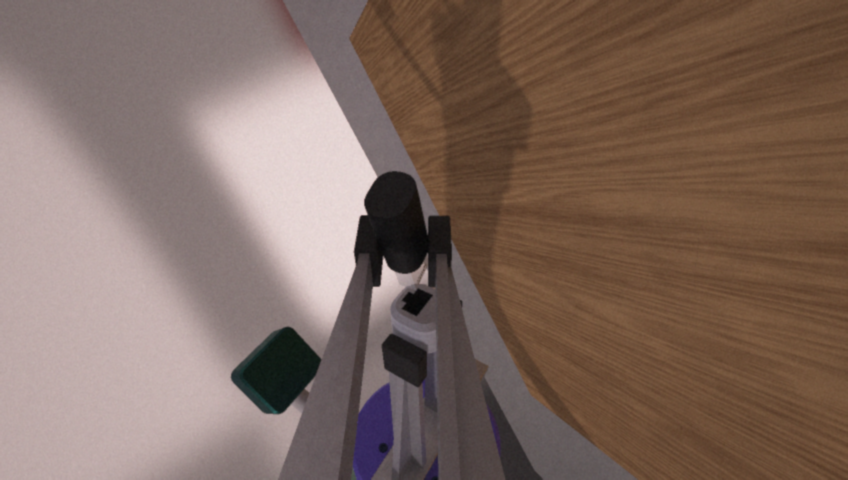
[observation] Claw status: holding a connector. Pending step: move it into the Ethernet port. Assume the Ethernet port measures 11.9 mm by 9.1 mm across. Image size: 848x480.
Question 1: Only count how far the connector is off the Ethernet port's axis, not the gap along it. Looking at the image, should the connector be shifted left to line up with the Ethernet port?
No
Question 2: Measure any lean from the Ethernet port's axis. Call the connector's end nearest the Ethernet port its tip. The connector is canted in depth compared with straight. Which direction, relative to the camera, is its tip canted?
Away from the camera
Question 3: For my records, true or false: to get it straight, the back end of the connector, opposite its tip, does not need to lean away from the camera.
False
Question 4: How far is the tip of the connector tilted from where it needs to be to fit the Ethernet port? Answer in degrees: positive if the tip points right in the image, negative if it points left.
+7.1°
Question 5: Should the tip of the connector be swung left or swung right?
It should be swung left.
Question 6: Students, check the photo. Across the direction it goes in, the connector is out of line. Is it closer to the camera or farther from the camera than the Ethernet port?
Farther
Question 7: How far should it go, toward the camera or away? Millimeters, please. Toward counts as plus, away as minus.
+1.5 mm
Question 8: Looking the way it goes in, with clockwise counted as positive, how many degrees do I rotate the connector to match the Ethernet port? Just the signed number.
+7.4
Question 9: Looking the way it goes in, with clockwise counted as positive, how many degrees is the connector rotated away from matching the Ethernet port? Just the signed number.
-7.4
